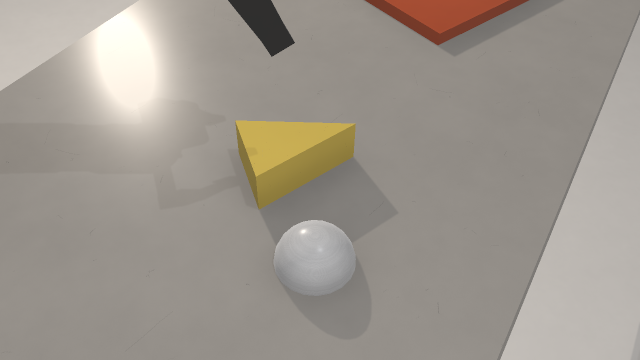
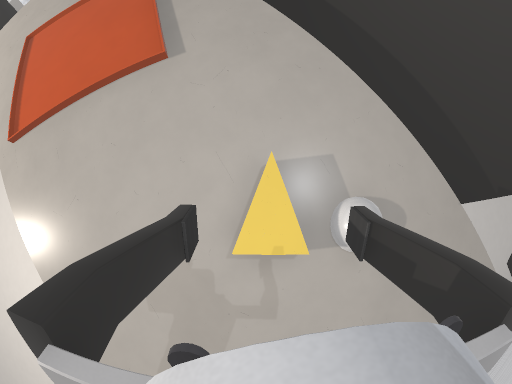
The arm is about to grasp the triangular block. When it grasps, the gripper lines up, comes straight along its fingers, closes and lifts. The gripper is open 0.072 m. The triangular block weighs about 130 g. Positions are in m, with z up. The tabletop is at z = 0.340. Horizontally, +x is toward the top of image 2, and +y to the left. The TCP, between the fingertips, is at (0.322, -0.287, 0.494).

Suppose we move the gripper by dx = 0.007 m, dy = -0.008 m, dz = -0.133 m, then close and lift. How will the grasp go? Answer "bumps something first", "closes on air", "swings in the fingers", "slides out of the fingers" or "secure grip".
secure grip
